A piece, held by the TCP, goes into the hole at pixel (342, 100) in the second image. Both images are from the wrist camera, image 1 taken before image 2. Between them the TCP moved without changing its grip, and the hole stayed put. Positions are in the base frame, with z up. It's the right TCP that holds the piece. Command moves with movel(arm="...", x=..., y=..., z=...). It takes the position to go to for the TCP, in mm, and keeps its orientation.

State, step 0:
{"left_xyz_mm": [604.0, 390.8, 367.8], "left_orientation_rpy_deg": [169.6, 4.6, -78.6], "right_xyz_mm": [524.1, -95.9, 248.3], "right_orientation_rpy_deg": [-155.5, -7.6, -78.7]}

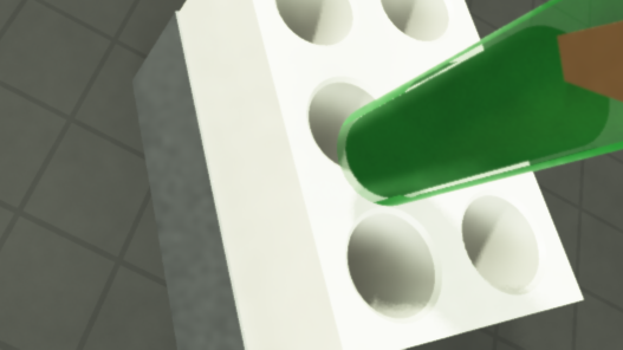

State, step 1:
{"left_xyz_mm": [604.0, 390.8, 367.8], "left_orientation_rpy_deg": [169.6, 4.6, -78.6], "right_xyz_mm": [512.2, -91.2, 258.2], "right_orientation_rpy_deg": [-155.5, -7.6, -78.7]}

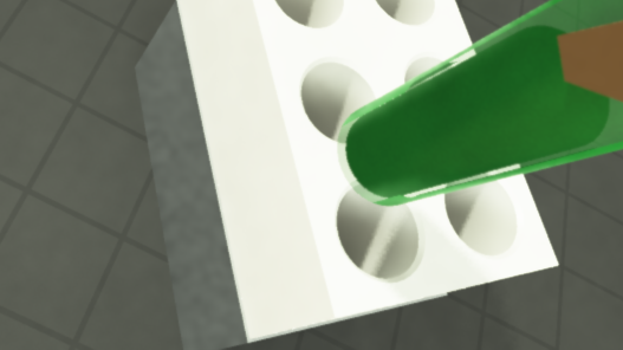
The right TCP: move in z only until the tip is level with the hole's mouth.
movel(arm="right", x=512.2, y=-91.2, z=225.7)

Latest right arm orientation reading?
[-155.5, -7.6, -78.7]

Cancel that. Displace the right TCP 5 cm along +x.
movel(arm="right", x=562.2, y=-91.2, z=258.2)
